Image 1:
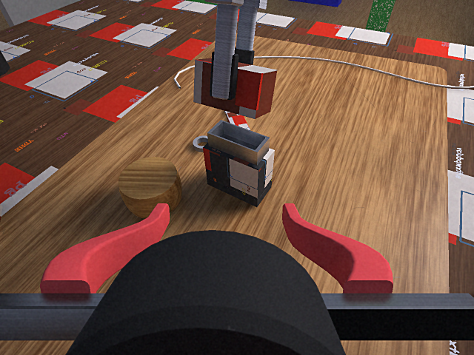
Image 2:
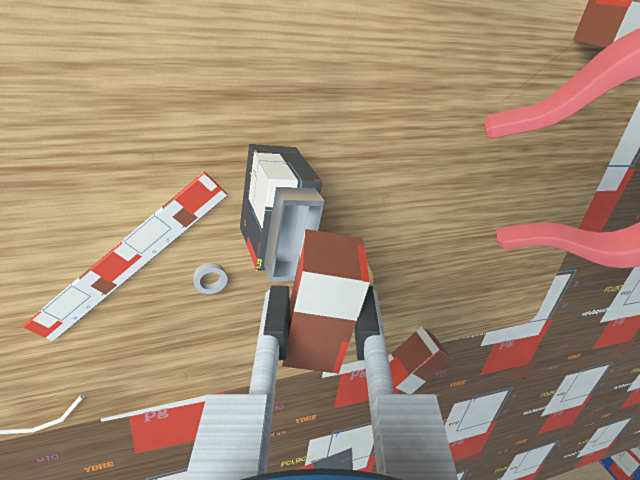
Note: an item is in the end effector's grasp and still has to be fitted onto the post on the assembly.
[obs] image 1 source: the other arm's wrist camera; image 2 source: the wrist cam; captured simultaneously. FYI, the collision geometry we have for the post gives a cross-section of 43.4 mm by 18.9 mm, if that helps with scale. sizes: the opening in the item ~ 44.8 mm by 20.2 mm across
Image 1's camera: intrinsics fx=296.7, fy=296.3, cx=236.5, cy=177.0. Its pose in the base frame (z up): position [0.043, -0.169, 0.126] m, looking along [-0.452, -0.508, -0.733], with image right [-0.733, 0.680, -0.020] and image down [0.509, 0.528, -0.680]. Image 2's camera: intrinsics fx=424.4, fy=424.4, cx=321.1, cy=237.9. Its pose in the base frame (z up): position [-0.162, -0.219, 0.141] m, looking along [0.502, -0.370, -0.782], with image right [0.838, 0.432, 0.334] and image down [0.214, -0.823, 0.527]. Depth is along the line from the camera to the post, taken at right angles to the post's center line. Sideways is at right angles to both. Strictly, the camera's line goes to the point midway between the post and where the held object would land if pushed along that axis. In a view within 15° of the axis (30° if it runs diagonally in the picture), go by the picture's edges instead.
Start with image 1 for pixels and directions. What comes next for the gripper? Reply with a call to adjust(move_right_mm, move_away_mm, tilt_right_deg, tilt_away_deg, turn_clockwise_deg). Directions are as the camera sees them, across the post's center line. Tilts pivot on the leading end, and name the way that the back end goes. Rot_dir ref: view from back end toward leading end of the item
adjust(3.9, 2.2, -8, -18, 0)

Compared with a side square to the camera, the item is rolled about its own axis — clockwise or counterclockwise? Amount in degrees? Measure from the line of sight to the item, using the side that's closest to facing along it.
30° clockwise

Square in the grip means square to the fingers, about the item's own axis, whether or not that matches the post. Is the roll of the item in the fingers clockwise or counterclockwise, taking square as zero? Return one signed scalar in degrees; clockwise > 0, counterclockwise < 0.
11

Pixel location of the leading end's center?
(231, 107)

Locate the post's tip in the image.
(238, 135)

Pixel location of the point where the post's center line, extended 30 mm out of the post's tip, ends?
(237, 100)

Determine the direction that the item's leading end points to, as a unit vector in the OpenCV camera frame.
[-0.10, 0.87, 0.48]

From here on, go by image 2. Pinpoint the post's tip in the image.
(296, 242)

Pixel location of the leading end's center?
(322, 280)

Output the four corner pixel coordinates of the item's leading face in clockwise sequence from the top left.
(305, 228), (363, 238), (336, 324), (286, 317)

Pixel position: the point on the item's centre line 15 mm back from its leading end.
(322, 304)

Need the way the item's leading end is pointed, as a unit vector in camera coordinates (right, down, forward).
[0.00, -0.55, 0.84]

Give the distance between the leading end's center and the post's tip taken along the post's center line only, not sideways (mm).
26

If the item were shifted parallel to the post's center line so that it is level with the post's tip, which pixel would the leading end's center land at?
(303, 246)

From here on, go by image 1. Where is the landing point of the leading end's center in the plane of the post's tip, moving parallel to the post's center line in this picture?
(232, 137)
